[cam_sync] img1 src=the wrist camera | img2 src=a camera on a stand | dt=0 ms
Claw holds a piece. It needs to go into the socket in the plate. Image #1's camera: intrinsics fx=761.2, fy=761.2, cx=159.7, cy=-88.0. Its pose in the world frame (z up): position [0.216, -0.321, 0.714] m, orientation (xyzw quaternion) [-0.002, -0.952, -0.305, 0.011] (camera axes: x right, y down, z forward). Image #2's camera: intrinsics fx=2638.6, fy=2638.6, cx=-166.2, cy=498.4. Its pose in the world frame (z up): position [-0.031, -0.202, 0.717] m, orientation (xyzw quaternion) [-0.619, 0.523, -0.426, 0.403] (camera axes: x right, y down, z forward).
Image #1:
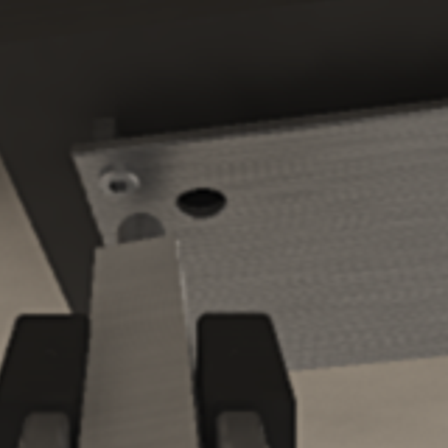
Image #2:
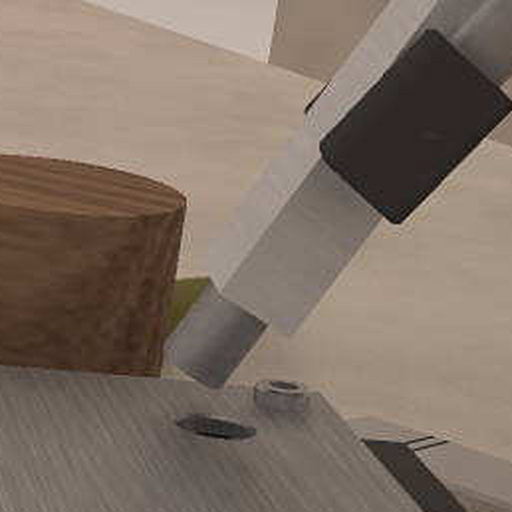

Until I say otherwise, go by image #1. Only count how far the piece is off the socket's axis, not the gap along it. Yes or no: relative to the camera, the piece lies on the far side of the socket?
Yes
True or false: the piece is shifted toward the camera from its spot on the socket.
False
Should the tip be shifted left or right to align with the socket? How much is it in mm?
8.8 mm right
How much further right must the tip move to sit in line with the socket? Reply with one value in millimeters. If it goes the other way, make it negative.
8.8
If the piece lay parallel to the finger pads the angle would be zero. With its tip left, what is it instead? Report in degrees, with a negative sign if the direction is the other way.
1.1
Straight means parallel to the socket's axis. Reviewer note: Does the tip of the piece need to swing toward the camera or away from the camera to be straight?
The tip needs to swing 27.6° toward the camera.
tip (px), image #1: x=140, y=234
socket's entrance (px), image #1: x=201, y=204
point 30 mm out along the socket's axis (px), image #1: x=218, y=442
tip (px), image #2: x=190, y=368
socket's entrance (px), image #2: x=215, y=426
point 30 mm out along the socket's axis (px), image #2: x=265, y=109
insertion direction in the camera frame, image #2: [-0.11, 0.94, 0.31]
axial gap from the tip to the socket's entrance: 3.0 mm
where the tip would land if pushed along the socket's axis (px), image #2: x=185, y=398
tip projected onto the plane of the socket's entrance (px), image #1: x=140, y=215
